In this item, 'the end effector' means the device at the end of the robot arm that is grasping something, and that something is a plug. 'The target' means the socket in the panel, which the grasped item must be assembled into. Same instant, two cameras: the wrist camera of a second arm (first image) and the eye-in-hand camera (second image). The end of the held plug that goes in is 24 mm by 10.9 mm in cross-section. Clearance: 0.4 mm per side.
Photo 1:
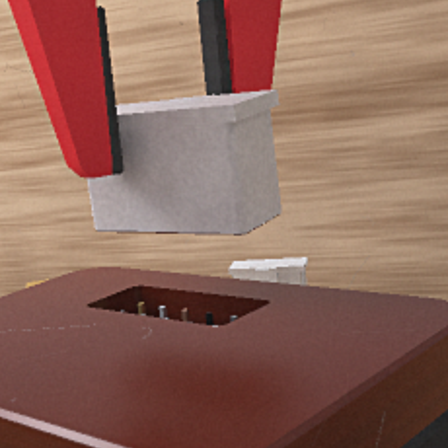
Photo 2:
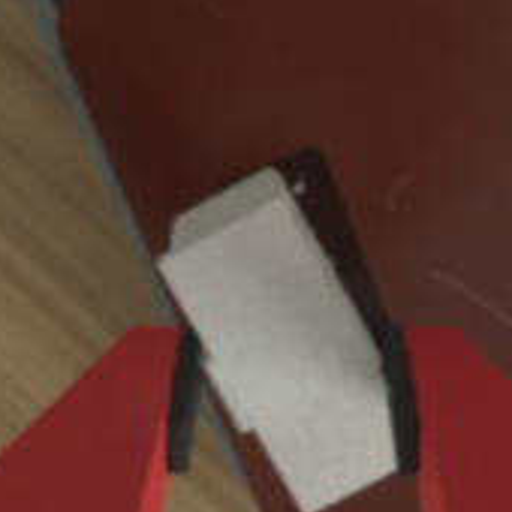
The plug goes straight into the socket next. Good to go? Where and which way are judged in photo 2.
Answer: Not yet. Tilt the plug's rear end 2° left, pivoting on its leading end. Turn it 7° clockwise, as seen from its rear end. Move the plug 2.6 mm right and 1.2 mm away from the camera. Then guide it straight in.
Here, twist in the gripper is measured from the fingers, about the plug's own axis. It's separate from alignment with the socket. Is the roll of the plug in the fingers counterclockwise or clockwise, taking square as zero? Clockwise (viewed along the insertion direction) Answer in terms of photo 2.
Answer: counterclockwise
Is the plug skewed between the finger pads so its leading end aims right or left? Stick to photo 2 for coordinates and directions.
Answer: left
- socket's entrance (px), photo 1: [174, 303]
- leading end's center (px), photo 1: [185, 222]
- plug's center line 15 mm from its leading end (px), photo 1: [170, 113]
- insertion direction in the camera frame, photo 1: [0.14, 0.97, 0.18]
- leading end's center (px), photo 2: [283, 302]
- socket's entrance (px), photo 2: [309, 276]
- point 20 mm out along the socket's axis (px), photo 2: [315, 347]
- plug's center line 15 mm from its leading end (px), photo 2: [293, 356]
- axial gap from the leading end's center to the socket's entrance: 11.1 mm
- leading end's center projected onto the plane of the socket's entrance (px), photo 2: [282, 265]
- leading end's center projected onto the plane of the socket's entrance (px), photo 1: [194, 301]
